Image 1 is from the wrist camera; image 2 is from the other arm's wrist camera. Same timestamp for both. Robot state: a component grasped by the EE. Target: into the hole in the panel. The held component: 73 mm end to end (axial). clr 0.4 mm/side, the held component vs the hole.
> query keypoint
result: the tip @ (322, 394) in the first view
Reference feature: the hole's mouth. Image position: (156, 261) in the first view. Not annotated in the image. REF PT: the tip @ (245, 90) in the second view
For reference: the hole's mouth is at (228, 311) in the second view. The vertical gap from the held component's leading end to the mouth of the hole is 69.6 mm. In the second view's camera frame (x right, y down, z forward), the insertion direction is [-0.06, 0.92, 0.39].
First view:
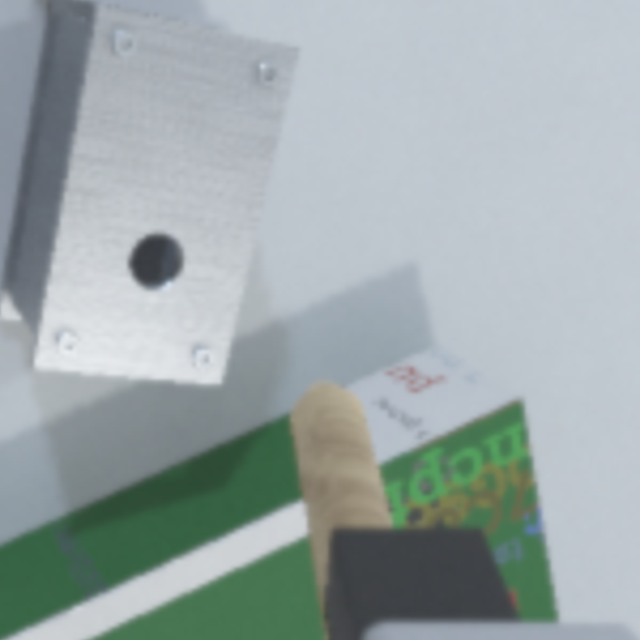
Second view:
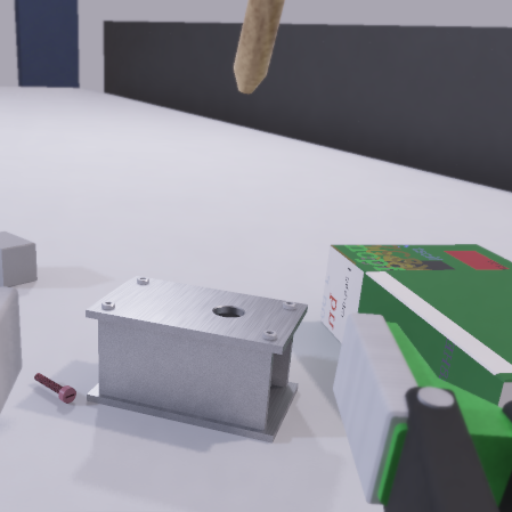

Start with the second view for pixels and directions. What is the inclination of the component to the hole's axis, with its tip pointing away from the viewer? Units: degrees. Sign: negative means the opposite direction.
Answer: 20
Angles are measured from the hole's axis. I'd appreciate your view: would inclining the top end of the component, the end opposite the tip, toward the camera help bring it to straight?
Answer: No
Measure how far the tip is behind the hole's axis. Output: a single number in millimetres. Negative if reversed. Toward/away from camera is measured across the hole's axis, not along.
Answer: 0.0
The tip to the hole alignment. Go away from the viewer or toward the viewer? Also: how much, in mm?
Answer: 0.0 mm
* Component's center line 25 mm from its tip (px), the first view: (345, 504)
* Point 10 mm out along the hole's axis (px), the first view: (174, 276)
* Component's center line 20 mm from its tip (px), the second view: (261, 20)
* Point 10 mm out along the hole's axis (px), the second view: (230, 282)
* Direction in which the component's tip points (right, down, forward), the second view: [-0.18, 0.71, 0.68]
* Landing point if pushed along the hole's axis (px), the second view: (229, 311)
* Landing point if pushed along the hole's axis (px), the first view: (156, 262)
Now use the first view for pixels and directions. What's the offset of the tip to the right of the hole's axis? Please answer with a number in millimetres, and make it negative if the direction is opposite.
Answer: 0.0
